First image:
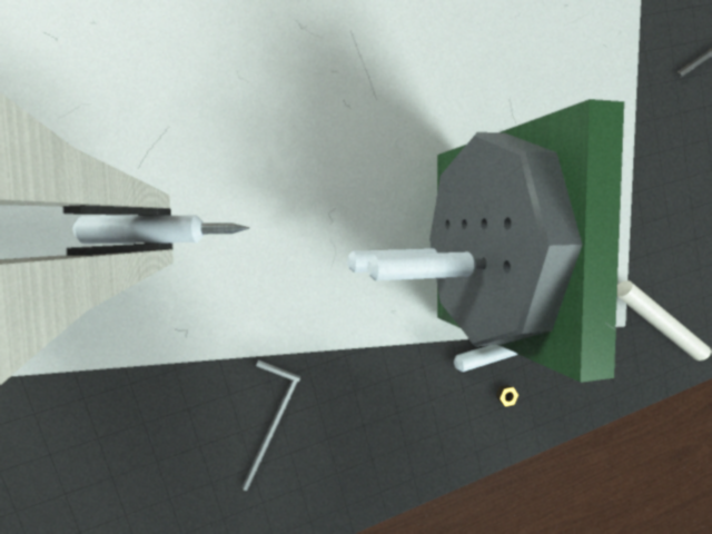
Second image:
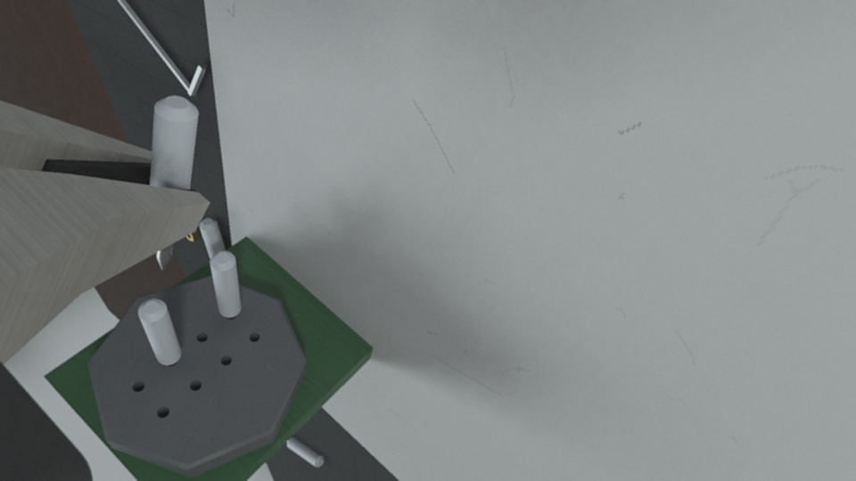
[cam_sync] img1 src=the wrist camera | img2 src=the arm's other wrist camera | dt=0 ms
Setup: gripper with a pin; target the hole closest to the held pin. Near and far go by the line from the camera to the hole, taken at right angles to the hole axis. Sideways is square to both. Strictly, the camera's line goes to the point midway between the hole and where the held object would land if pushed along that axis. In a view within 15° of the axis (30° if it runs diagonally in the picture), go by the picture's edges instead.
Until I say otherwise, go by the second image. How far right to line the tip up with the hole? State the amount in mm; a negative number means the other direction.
-1.0

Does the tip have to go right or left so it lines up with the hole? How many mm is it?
left, 1.0 mm

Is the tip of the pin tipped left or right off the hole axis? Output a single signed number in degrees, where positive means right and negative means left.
-13

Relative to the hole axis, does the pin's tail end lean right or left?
right

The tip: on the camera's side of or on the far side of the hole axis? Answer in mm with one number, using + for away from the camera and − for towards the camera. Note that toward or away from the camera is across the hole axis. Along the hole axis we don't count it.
0.5

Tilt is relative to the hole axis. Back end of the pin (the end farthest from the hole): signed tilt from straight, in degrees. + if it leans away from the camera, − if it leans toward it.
6°

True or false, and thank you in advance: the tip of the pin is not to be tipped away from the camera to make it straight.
False
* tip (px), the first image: [249, 228]
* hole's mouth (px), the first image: [484, 224]
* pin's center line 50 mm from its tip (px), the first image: [94, 230]
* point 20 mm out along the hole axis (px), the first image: [434, 224]
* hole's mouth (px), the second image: [195, 385]
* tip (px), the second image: [162, 269]
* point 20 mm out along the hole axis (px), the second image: [189, 365]
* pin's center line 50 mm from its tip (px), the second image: [175, 122]
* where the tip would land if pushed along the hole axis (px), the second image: [198, 383]
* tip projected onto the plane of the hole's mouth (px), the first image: [482, 224]

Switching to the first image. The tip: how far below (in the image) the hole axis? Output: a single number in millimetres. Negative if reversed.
0.1
